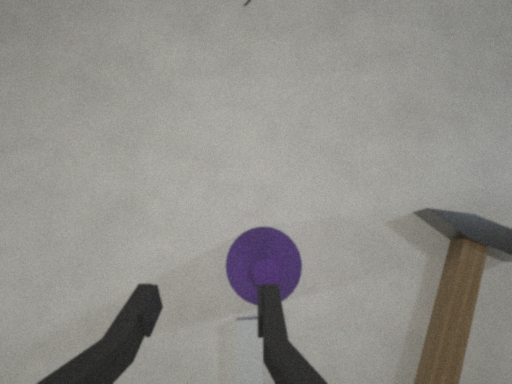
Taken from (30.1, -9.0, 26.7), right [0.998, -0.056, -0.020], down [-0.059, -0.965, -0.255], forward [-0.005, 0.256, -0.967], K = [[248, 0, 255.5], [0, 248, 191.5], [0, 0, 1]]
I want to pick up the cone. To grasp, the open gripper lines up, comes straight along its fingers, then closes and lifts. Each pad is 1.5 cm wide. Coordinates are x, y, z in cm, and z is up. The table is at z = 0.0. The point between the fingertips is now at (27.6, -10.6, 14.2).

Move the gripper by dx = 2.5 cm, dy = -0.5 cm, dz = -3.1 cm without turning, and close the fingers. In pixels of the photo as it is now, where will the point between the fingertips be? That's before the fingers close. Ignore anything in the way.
(262, 293)

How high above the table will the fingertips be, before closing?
11.1 cm

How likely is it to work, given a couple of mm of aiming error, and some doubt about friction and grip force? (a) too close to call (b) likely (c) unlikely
c
